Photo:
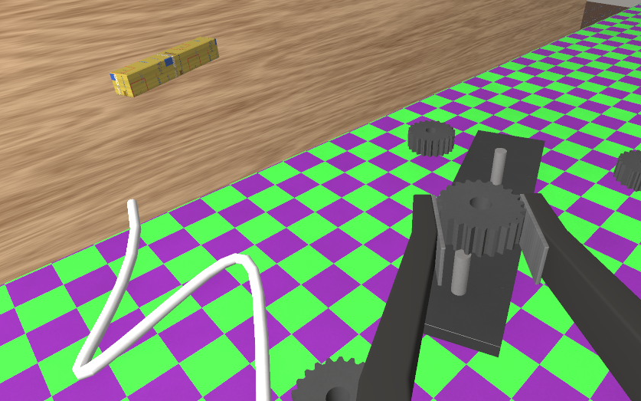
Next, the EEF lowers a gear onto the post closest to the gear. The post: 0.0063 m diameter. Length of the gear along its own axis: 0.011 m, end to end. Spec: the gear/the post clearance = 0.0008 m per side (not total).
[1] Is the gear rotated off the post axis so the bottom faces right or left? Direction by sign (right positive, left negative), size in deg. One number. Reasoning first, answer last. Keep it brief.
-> Bottom at (477, 228)
10 mm back along its center line: (480, 206)
If it were straight, that would be at (480, 206)
The difference has a component of 0.0 px left
At about 2.88 px/mm, that's 0.0 / 2.88 = 0.0 mm
Its tail end leans asin(0.0 / 10) = 0° that way
Answer: 0

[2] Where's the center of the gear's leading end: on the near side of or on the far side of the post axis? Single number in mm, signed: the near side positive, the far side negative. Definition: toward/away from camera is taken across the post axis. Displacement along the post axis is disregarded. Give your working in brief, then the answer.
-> Bottom at (477, 228), post at (463, 253)
Gap along the axis ≈ 16.4 mm
Pushed straight on, it lands at (472, 261)
Its miss has a component of 6.4 px to the near side
Scale that way ≈ 1.71 px/mm
Offset = 6.4 / 1.71 = 3.7 mm
Answer: 3.7

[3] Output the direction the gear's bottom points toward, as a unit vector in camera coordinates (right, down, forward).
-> [0.02, 0.83, 0.55]

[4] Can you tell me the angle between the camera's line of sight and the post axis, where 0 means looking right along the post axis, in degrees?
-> 49 degrees

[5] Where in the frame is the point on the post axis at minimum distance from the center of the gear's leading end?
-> (467, 220)
